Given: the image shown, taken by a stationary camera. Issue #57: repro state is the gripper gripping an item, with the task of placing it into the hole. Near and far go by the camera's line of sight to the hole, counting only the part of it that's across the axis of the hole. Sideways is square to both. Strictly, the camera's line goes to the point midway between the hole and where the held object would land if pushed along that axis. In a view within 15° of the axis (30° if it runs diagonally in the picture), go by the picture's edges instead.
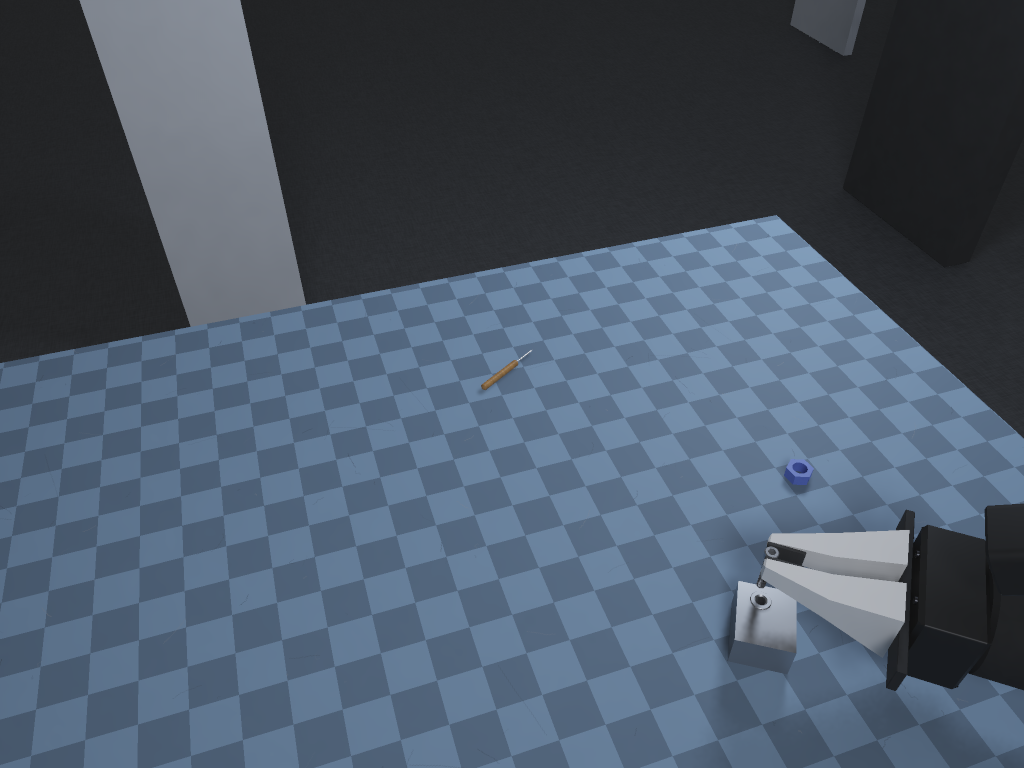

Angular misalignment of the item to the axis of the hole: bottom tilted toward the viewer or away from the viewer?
Away

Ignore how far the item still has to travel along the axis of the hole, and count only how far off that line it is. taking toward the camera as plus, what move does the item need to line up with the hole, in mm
+5.2 mm
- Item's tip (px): [760, 585]
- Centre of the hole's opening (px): [761, 599]
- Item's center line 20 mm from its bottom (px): [766, 568]
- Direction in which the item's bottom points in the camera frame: [0.03, 0.71, 0.70]
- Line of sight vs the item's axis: 34°
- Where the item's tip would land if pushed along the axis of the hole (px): [758, 592]
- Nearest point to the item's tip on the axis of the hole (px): [763, 592]
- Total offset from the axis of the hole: 6.1 mm
